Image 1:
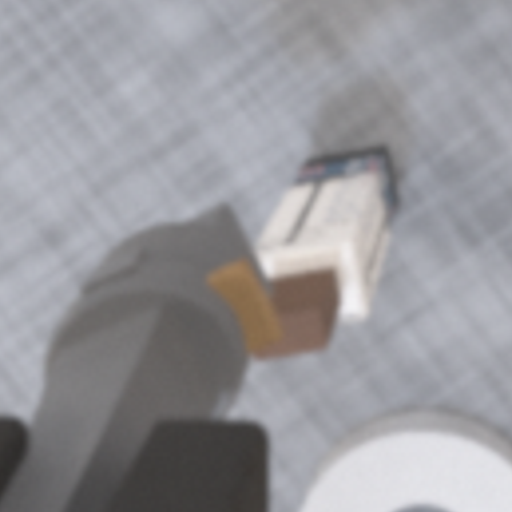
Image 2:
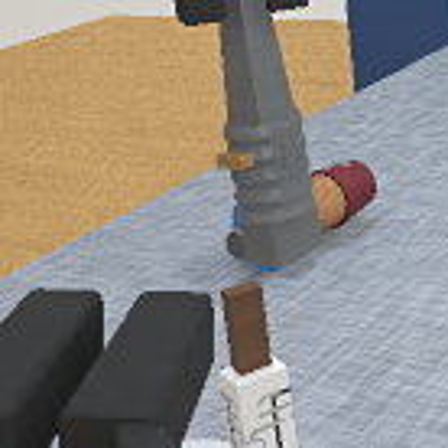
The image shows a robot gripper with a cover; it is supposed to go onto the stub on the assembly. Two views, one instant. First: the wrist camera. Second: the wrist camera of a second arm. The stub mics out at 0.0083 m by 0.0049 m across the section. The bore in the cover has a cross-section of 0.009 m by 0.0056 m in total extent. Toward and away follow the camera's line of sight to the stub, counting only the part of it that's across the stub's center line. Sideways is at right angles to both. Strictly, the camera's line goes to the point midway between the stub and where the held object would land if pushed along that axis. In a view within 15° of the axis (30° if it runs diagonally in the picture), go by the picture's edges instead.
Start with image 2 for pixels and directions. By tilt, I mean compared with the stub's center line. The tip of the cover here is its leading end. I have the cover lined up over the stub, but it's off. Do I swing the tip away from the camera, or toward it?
Away from the camera.
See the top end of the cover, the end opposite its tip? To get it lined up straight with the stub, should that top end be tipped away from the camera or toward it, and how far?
Toward the camera, 2 degrees.
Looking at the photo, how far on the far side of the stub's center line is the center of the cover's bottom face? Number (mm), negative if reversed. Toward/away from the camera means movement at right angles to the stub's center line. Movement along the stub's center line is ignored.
-7
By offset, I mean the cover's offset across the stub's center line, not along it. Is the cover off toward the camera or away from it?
toward
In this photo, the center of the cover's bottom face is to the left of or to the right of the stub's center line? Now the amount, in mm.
11 mm right
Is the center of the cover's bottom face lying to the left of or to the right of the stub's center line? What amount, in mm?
11 mm right
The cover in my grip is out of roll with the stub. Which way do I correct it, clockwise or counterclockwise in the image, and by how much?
Clockwise, by 15°.
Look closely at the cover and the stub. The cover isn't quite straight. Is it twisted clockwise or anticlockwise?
anticlockwise
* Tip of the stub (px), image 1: [287, 335]
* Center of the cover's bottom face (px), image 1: [191, 273]
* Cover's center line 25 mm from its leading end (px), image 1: [153, 349]
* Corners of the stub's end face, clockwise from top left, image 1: [246, 321], [318, 308], [327, 349], [255, 362]
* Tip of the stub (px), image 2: [241, 288]
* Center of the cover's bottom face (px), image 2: [285, 253]
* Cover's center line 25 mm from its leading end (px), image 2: [267, 147]
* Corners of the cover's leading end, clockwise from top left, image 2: [245, 261], [291, 238], [325, 245], [279, 269]
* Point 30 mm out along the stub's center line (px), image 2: [223, 165]
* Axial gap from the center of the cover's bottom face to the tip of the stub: 10 mm
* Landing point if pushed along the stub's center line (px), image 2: [290, 293]
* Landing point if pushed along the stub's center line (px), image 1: [206, 252]
